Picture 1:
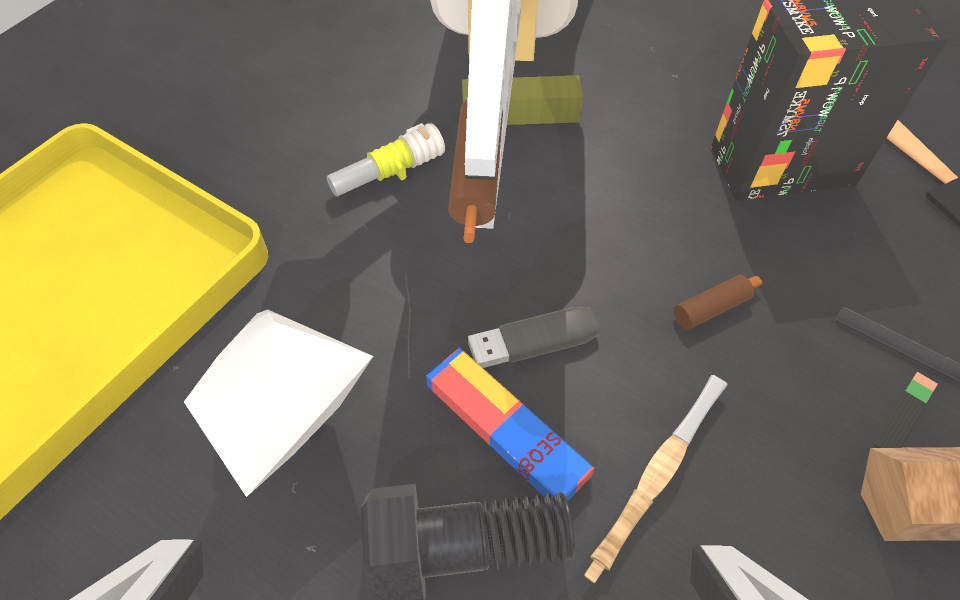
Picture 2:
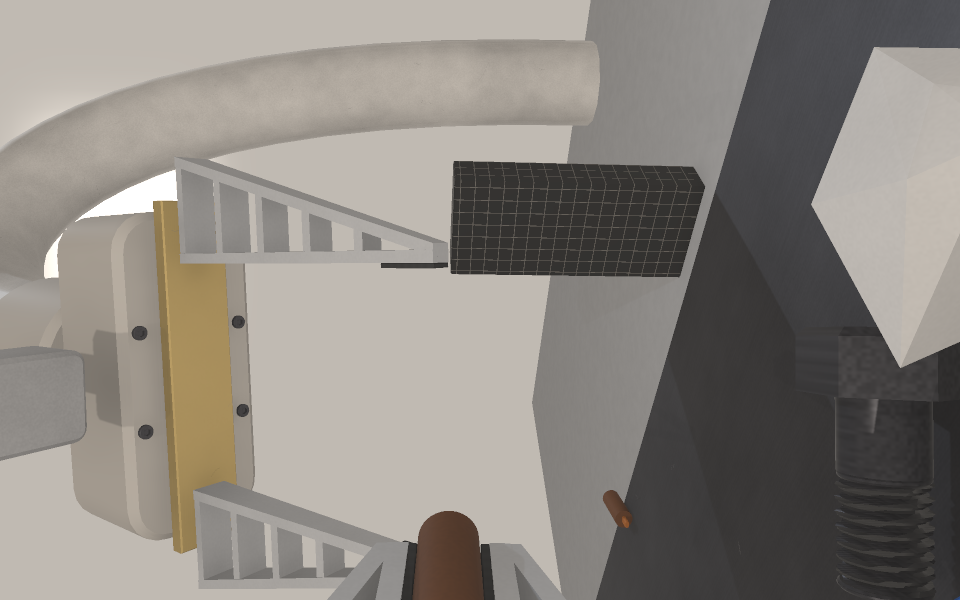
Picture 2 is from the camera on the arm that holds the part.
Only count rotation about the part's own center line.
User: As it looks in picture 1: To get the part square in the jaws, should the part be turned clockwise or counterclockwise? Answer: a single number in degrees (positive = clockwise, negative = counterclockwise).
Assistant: -5
